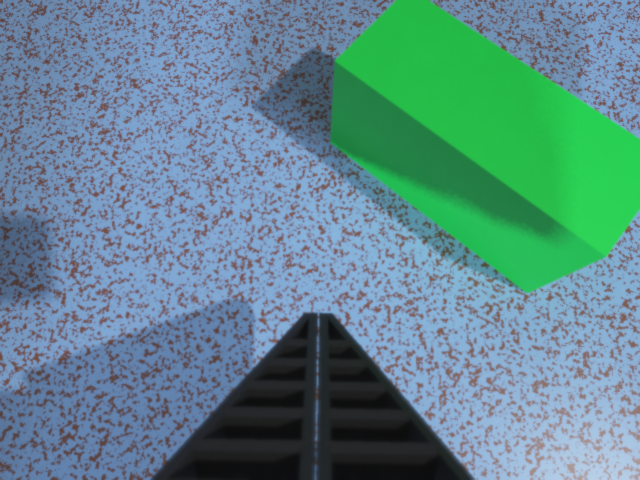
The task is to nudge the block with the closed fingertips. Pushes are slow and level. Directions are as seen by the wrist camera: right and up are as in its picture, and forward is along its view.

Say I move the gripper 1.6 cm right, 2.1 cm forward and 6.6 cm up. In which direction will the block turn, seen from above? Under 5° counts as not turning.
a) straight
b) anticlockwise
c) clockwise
c

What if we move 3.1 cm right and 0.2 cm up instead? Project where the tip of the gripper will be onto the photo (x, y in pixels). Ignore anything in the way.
(455, 312)

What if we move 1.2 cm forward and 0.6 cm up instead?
(318, 289)
